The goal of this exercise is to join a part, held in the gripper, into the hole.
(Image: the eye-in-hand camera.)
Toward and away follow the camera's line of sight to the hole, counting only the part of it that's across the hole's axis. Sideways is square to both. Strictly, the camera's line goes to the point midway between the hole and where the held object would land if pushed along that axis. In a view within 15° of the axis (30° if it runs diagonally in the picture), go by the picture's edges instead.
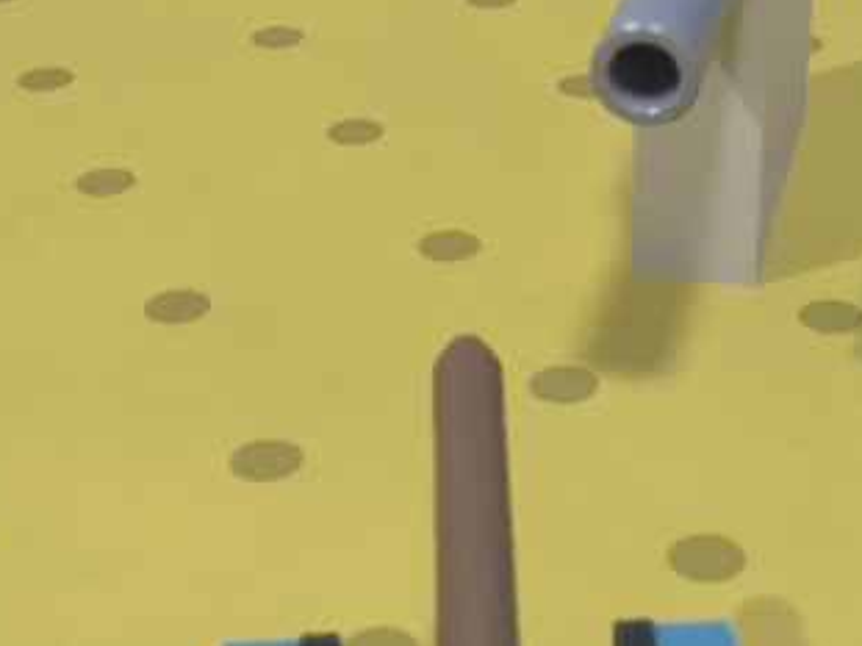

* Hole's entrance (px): [643, 77]
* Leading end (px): [466, 350]
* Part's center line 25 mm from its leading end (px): [476, 612]
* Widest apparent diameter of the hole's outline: 73 px
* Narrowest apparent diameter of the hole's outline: 65 px
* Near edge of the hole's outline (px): [657, 47]
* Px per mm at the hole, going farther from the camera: 12.5

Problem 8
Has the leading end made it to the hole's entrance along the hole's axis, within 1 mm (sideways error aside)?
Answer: No
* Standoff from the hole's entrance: 31.6 mm
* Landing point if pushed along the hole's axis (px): [577, 124]
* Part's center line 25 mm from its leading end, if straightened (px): [342, 603]

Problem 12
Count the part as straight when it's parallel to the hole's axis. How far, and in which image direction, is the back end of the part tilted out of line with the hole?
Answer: 15° to the right

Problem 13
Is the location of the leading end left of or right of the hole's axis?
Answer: Left

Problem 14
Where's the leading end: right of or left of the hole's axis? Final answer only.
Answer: Left

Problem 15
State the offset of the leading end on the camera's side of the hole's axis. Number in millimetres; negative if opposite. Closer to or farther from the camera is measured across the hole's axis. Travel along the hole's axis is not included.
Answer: -5.8

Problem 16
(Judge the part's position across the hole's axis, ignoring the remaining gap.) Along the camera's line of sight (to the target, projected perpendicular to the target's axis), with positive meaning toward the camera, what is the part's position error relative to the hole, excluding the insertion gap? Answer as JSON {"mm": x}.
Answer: {"mm": -5.8}
